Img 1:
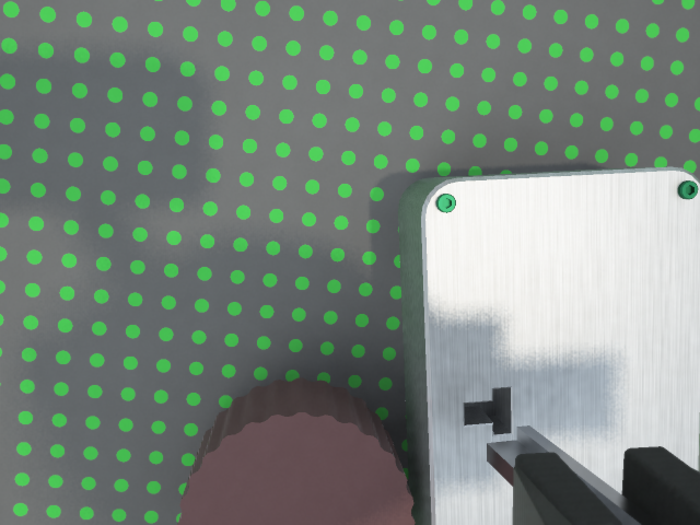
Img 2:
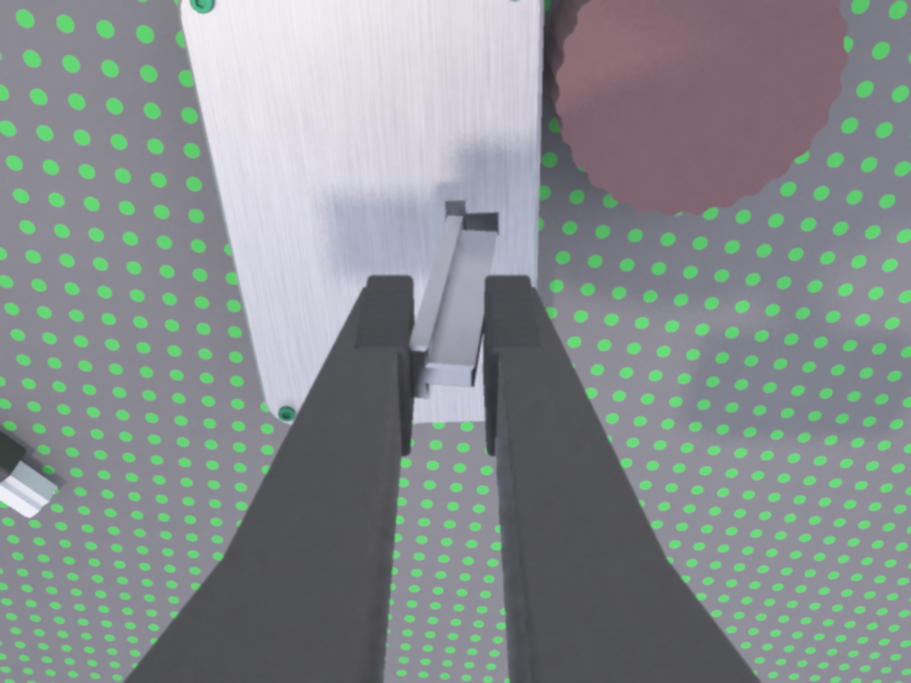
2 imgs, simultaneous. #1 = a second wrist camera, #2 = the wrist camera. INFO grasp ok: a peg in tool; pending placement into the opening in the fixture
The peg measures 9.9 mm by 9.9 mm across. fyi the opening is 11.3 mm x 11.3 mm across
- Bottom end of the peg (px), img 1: (506, 448)
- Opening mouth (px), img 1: (488, 413)
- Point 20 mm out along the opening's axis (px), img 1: (518, 448)
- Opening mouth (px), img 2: (472, 225)
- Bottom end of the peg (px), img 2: (472, 238)
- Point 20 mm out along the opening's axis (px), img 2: (474, 270)
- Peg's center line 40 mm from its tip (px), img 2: (446, 353)
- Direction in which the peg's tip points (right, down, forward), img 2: [0.12, -0.56, 0.82]
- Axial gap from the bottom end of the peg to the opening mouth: 12.8 mm
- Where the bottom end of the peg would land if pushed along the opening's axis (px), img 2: (471, 211)
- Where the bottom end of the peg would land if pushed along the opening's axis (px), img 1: (489, 426)
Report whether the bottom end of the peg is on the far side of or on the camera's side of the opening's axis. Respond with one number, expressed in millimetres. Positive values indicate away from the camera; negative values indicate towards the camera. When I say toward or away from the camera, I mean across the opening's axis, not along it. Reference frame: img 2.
-3.3
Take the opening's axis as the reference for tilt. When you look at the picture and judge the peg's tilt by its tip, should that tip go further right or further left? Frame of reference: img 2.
The tip should go further left.
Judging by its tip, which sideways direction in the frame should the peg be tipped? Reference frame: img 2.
Left
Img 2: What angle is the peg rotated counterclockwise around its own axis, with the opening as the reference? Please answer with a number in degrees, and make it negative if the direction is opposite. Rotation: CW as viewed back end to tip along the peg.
-2
